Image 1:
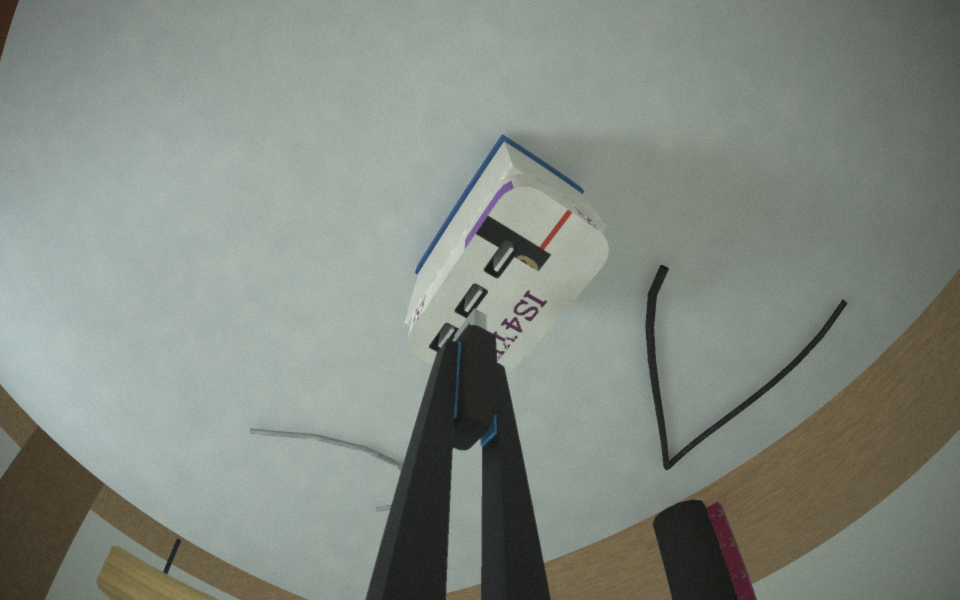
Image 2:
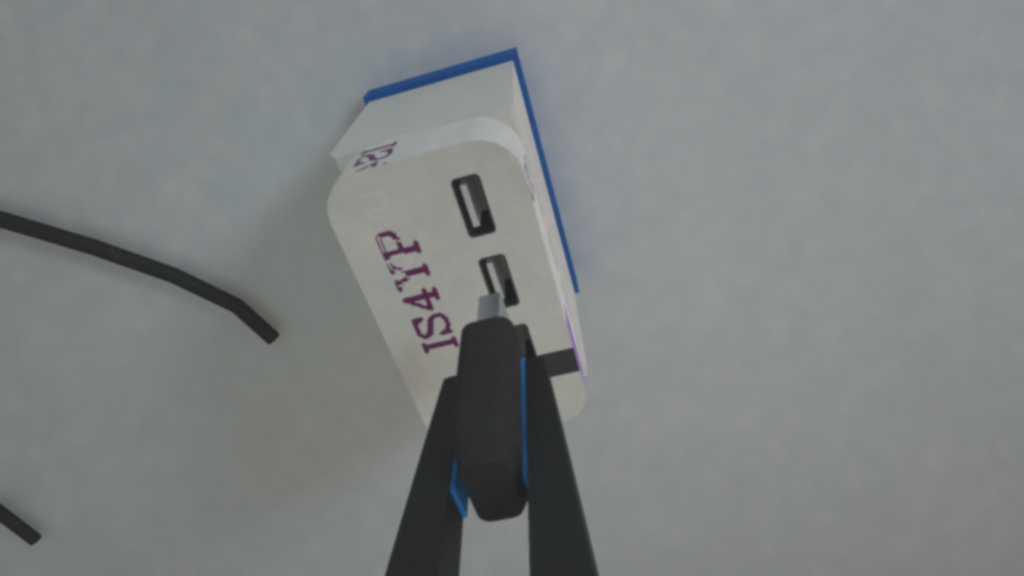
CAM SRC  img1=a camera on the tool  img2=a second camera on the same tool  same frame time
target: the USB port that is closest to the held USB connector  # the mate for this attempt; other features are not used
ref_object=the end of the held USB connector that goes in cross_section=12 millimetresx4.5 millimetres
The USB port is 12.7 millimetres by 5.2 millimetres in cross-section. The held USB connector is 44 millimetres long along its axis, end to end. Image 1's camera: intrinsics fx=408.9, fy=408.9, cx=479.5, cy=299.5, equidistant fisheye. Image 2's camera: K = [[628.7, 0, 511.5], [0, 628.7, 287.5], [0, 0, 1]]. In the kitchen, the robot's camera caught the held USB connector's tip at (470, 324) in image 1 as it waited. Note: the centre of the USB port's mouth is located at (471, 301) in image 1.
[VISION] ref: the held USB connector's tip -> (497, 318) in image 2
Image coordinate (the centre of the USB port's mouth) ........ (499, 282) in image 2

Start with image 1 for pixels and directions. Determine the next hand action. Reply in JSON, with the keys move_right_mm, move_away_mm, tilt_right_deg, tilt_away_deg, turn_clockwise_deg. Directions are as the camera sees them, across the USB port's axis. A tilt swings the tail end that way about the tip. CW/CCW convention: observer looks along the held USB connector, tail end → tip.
{"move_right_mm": -0.1, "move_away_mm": 0.0, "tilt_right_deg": 0, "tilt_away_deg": 0, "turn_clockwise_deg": 0}
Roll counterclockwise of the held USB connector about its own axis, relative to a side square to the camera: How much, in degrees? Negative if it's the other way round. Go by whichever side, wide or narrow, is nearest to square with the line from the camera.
-30
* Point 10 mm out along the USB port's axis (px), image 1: (470, 317)
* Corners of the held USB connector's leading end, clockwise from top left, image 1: (474, 307), (486, 314), (466, 340), (454, 334)
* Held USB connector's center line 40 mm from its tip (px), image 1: (466, 420)
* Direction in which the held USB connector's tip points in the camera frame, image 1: [0.00, -0.51, 0.86]
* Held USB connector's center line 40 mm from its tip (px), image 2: (493, 469)
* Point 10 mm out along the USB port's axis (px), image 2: (498, 306)
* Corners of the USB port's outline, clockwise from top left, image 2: (479, 260), (502, 255), (518, 303), (496, 308)
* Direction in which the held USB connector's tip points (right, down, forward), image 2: [0.00, -0.51, 0.86]
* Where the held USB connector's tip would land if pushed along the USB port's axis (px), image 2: (499, 282)
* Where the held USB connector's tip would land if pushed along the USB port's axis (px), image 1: (471, 301)
